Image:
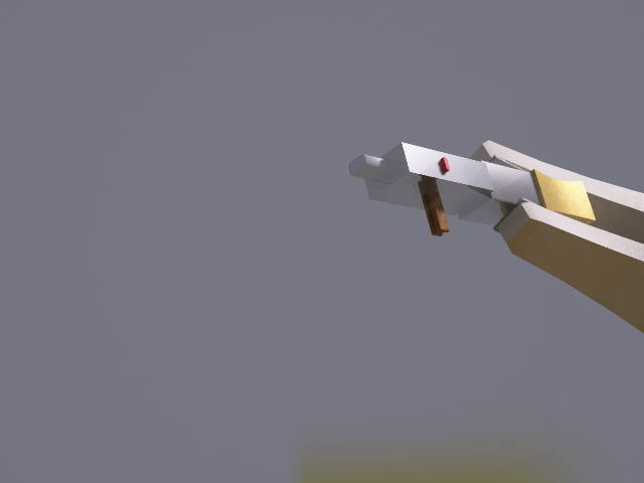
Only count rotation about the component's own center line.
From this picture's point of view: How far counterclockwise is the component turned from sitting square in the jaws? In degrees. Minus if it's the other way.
-21
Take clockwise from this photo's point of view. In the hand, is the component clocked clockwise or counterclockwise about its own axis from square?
Clockwise
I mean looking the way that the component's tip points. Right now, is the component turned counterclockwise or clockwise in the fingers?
Counterclockwise
